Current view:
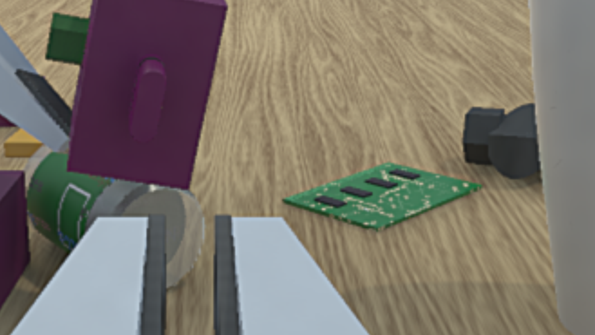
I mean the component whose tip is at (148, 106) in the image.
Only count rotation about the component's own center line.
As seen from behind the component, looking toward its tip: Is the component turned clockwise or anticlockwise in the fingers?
clockwise

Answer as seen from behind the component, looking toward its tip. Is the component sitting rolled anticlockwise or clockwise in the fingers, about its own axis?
clockwise

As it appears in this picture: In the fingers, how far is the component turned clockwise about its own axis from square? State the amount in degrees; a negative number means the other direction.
-31

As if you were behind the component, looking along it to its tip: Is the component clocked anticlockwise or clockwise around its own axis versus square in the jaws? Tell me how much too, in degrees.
31 degrees clockwise
